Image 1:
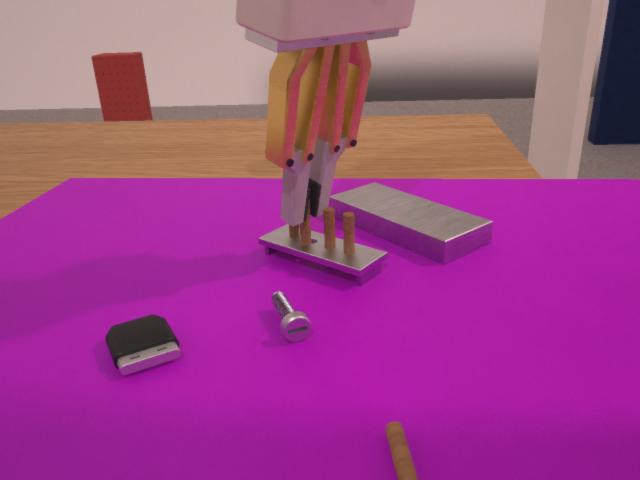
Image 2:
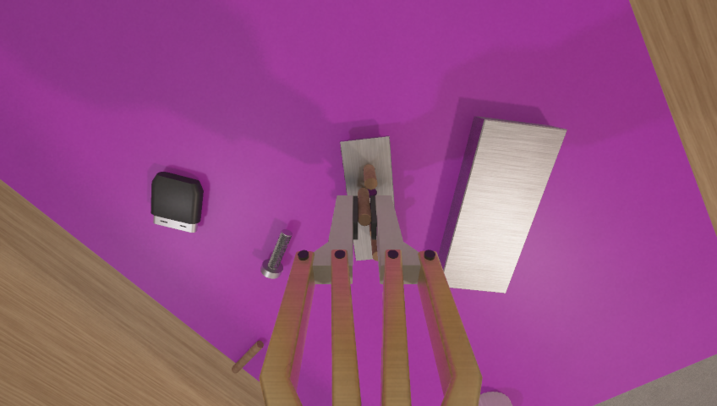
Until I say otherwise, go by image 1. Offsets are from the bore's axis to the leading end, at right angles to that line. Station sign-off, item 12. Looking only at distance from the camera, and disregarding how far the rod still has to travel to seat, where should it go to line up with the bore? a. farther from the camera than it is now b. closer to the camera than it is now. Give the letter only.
a
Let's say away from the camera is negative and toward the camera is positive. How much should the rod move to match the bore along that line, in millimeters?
-3.3 mm
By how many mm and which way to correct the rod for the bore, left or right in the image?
3.9 mm right
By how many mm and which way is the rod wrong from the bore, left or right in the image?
3.9 mm left
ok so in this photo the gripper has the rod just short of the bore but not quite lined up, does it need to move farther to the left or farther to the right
farther to the right
